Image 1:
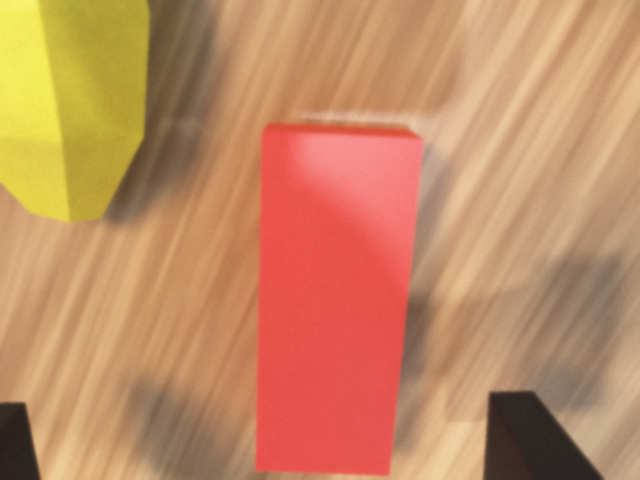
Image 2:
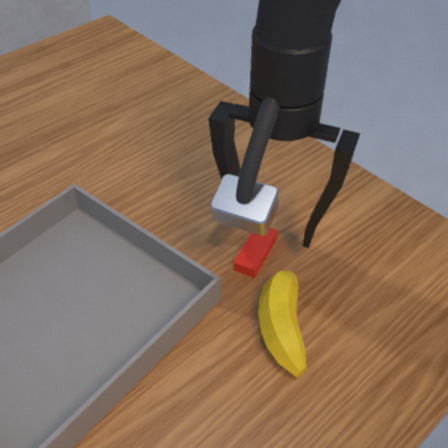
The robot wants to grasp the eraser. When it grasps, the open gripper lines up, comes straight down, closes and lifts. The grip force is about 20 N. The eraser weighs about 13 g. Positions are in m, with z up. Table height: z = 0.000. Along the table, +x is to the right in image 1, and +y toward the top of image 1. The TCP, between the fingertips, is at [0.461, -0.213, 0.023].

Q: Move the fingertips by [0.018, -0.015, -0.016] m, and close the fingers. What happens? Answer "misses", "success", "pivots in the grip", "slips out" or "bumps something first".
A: success
